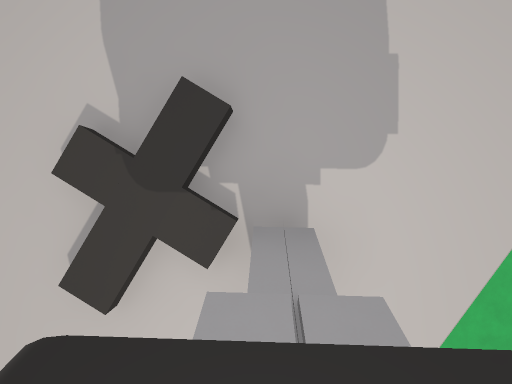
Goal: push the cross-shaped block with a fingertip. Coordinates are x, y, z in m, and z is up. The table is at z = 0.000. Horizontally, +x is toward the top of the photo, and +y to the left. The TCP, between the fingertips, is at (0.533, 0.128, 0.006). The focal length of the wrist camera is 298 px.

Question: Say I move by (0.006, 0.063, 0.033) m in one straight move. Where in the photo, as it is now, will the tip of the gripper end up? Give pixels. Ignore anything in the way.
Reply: (109, 249)

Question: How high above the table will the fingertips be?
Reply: 0.039 m

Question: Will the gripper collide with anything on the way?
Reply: No

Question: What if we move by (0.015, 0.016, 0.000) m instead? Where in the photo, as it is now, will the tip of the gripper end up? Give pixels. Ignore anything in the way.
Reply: (248, 215)
